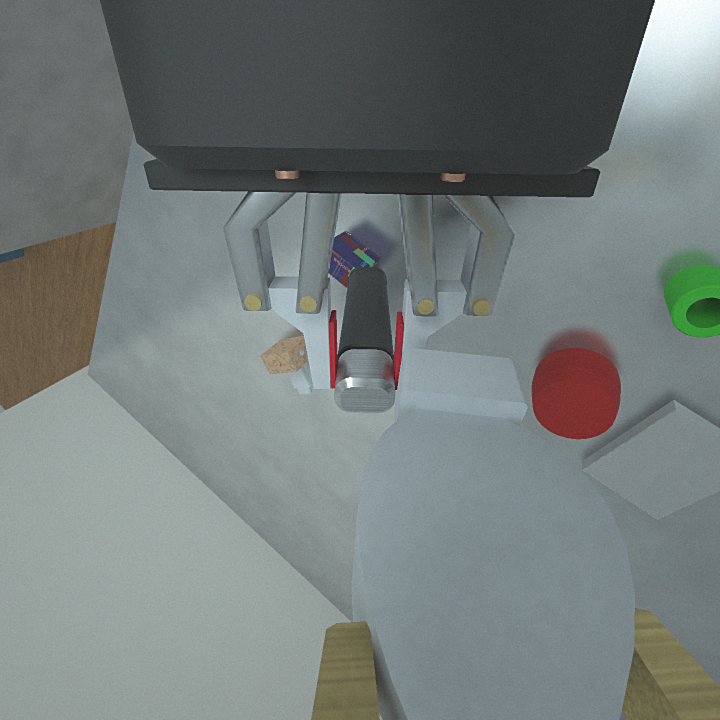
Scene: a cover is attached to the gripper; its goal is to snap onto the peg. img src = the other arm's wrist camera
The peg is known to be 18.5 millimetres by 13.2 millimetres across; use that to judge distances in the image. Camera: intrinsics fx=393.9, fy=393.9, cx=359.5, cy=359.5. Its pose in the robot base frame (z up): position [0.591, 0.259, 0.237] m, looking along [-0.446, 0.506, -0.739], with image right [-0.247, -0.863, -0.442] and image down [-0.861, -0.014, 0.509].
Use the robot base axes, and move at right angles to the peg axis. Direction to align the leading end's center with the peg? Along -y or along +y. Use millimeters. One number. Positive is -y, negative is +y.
-23
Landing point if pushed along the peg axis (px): (446, 374)
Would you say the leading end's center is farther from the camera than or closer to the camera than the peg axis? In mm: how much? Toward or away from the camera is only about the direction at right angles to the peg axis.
6 mm closer
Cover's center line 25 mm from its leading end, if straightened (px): (469, 450)
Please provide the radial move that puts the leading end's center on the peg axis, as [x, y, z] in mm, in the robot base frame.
[-3.3, 22.5, 10.3]
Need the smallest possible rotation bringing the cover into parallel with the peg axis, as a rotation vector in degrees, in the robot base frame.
[6, 5, 3]
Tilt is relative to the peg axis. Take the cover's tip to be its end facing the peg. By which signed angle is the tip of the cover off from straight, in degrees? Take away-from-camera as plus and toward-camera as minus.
-6°
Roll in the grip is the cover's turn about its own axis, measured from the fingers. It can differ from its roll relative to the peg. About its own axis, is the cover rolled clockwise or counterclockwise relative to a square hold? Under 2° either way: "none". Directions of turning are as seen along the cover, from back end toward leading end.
none
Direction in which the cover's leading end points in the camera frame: [0.11, -0.61, 0.79]
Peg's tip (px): (364, 399)
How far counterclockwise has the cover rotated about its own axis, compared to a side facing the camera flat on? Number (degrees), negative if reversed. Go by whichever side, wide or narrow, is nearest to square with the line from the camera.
-15
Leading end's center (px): (449, 385)
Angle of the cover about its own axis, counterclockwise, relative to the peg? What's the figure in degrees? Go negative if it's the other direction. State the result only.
-3
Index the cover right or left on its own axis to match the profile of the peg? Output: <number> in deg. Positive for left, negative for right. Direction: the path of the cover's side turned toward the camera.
+3
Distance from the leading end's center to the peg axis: 25 mm
